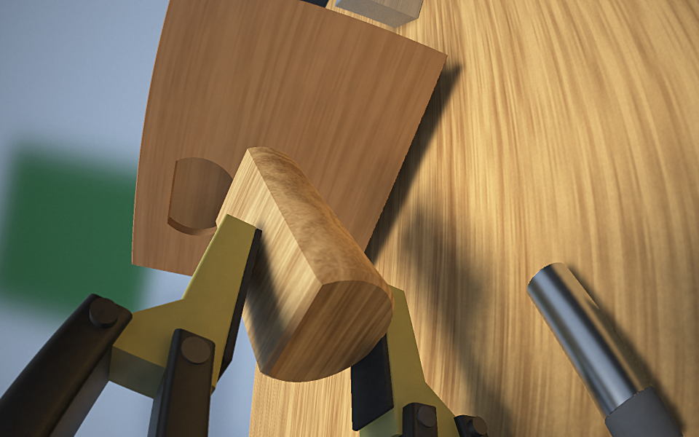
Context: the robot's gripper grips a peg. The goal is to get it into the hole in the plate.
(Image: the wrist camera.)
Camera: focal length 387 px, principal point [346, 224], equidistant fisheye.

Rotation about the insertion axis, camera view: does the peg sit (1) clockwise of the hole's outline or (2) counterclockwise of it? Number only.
1

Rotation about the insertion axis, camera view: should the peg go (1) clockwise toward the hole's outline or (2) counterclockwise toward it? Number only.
2

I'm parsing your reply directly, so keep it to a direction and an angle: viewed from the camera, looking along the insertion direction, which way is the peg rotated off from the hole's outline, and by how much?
clockwise 10.7°

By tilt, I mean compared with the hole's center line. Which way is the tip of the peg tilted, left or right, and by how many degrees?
Left, 13.7 degrees

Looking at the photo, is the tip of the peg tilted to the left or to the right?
To the left.

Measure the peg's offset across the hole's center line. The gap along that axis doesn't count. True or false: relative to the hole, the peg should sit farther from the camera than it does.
True

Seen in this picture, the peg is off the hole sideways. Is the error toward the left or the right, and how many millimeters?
Toward the right, 20 mm
